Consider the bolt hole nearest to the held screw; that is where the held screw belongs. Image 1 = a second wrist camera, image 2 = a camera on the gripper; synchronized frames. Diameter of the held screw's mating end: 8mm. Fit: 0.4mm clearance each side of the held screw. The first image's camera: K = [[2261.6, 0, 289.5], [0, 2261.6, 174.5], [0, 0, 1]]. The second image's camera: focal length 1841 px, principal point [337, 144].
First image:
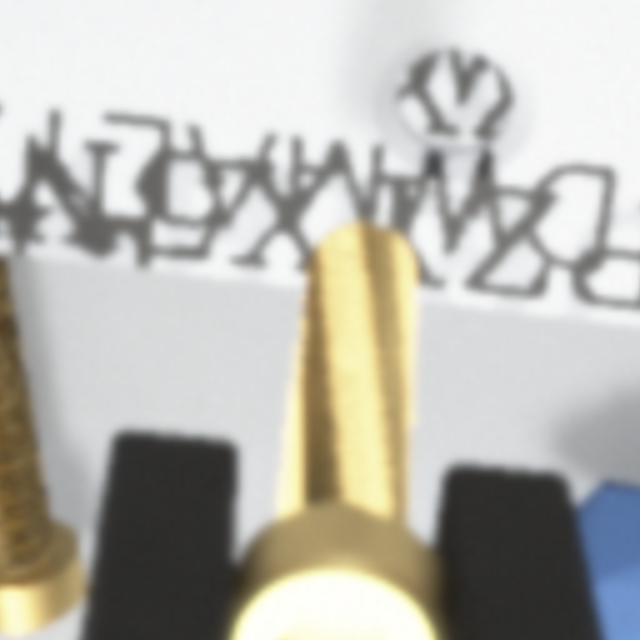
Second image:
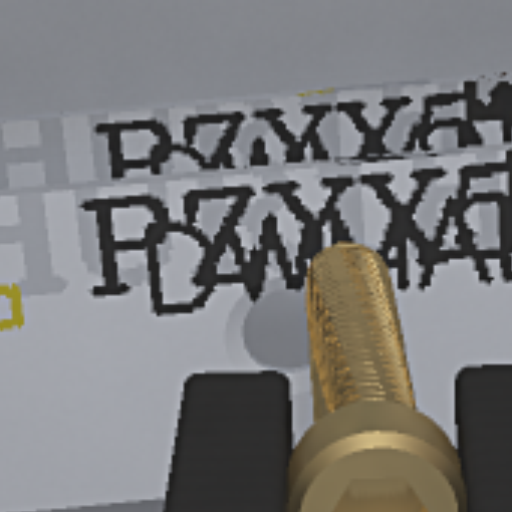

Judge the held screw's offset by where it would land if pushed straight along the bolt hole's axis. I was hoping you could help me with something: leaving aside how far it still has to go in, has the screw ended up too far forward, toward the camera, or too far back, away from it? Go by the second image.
forward
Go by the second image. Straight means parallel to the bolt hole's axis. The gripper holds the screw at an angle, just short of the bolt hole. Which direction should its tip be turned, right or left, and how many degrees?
Left, 2 degrees
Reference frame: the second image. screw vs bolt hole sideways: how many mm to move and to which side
6.5 mm, left
